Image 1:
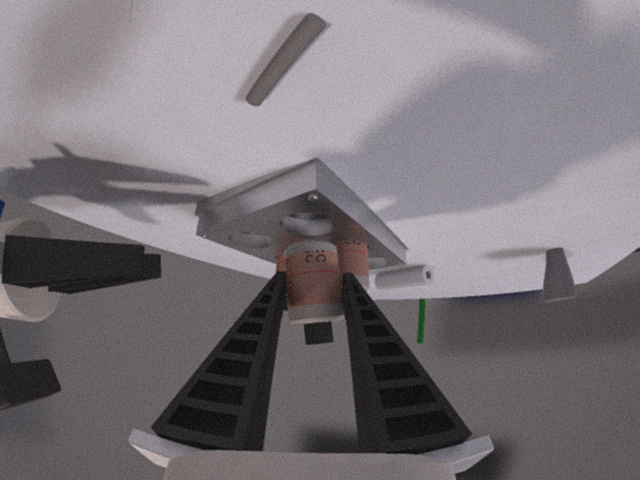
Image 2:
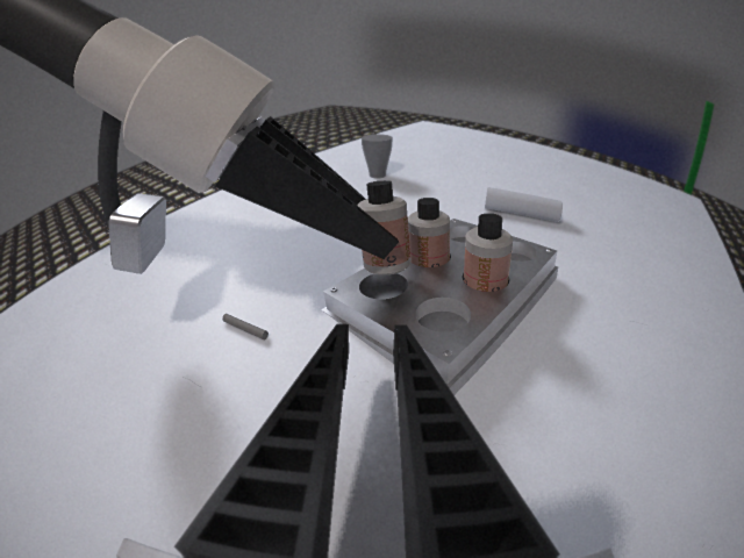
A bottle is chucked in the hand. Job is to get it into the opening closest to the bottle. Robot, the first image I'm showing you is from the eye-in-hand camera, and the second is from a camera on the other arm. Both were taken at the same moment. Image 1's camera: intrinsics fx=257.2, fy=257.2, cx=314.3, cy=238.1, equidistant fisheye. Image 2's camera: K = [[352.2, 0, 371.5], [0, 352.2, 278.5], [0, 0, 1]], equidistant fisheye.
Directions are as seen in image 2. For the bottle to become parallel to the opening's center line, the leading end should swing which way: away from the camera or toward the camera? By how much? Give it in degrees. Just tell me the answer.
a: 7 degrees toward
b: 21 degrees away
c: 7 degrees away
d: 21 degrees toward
c

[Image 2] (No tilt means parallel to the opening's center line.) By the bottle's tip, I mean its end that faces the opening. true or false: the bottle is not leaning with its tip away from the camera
true

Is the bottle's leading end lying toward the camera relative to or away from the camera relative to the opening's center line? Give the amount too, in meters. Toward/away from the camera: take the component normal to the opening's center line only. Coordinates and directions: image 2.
away, 0.002 m

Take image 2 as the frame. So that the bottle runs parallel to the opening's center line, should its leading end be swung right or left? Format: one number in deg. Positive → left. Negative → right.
+1
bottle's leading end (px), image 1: (309, 248)
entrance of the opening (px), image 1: (307, 225)
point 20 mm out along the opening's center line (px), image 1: (306, 256)
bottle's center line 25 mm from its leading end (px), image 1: (314, 288)
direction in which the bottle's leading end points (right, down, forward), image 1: [-0.10, -0.93, 0.36]
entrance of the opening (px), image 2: (383, 284)
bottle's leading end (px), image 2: (387, 266)
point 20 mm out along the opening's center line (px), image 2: (381, 259)
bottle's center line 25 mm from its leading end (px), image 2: (384, 231)
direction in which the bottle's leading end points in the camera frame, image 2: [0.11, 0.90, 0.43]
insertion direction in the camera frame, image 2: [0.09, 0.84, 0.53]
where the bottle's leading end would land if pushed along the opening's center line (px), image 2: (388, 282)
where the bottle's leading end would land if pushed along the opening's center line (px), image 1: (310, 228)

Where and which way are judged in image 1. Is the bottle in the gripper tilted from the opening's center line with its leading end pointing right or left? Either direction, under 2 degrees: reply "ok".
left

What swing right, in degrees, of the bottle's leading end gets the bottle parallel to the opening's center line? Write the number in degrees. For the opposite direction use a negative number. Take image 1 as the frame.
+7

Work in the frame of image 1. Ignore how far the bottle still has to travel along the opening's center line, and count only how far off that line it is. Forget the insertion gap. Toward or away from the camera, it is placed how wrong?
Too far away from the camera
